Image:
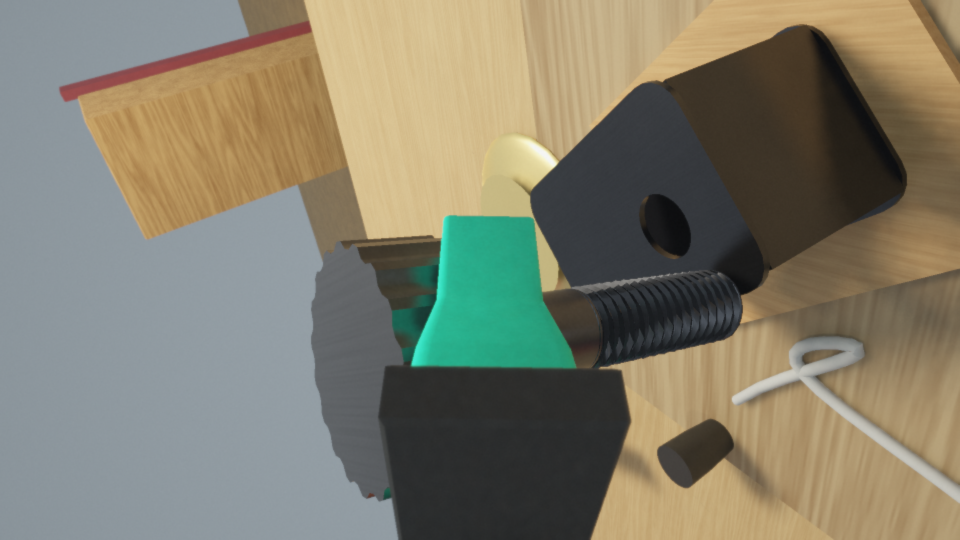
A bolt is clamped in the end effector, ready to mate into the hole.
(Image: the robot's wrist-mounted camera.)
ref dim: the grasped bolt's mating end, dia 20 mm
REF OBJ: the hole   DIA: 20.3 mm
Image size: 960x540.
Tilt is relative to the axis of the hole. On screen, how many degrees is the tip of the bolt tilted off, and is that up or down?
14°, down

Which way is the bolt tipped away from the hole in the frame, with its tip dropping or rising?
dropping

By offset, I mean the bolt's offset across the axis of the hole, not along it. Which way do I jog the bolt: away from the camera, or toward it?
away

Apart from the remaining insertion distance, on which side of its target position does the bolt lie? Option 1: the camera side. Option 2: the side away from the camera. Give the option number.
1

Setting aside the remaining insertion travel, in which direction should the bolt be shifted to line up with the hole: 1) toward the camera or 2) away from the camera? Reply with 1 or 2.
2

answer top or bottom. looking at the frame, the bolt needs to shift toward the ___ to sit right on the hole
top

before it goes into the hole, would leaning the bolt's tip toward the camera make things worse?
no

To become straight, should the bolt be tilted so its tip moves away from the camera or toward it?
It should be tilted so its tip moves toward the camera.
